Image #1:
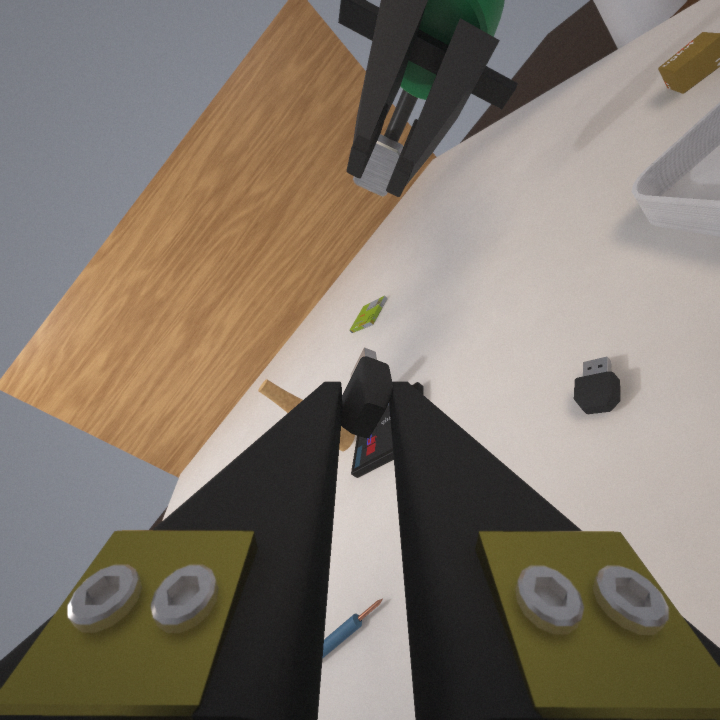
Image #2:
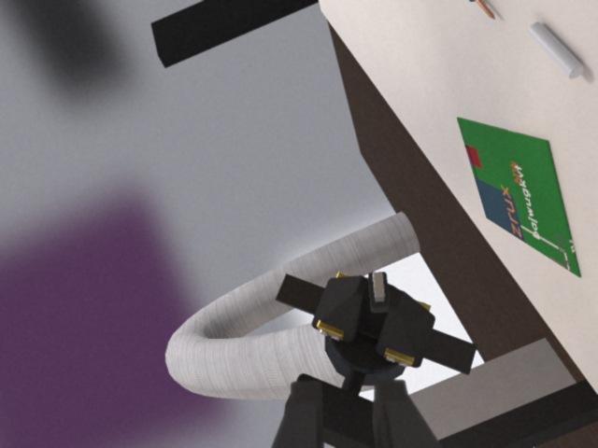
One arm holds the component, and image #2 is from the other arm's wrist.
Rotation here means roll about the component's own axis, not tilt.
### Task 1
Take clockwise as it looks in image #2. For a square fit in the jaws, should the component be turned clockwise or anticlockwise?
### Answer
clockwise

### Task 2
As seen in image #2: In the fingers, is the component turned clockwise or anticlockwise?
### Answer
anticlockwise
